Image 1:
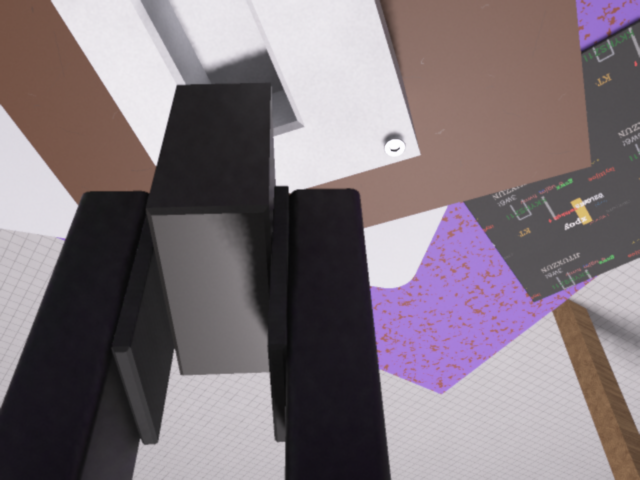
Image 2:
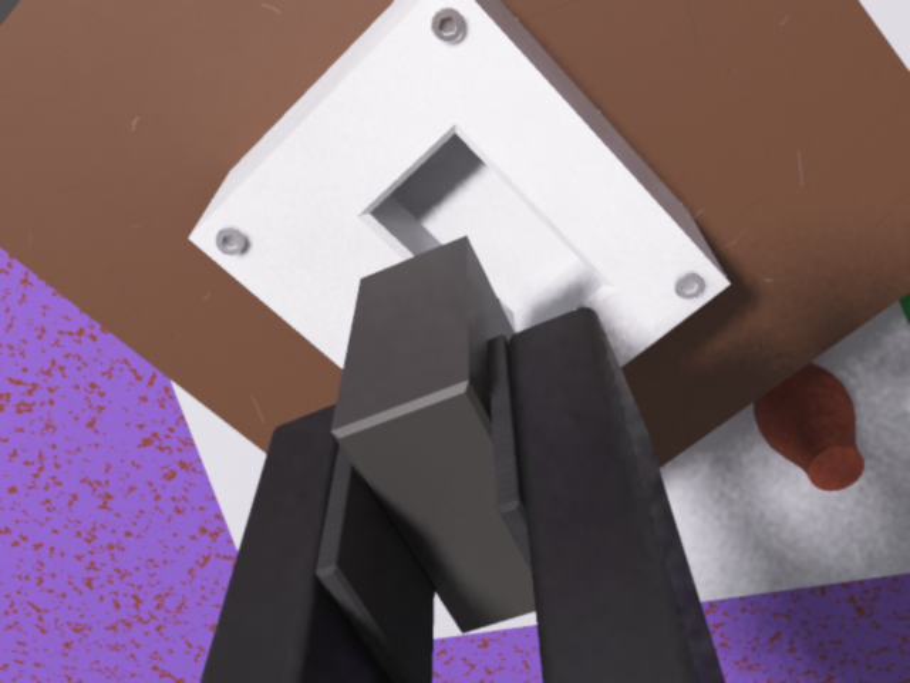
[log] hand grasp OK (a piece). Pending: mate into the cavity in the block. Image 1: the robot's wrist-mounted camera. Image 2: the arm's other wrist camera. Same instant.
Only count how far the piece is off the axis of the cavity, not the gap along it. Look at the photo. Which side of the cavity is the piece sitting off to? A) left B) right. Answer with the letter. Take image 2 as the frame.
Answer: A
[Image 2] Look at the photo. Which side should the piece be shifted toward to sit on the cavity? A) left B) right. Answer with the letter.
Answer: B
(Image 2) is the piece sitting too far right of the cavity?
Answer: no
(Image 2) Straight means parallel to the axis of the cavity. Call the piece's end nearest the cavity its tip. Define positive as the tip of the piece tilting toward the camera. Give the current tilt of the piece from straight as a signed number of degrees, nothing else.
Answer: 3
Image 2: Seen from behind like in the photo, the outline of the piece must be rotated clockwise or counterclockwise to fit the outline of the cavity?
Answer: counterclockwise
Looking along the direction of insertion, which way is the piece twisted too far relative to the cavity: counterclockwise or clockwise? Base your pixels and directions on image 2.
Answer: clockwise
